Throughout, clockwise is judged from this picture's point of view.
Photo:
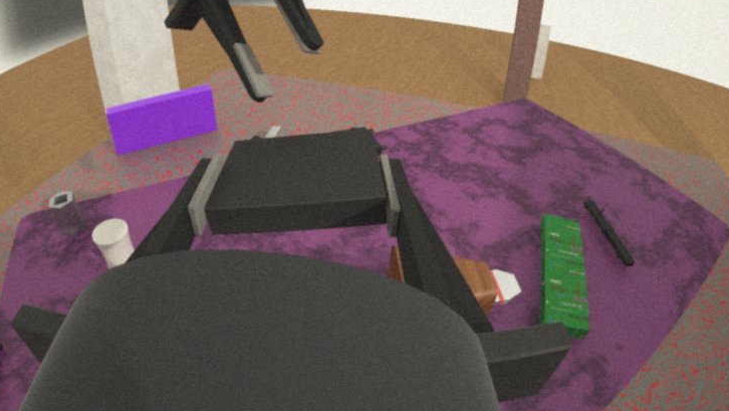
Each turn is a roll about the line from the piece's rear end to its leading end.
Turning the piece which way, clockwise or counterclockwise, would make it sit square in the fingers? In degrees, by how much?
clockwise, 6°
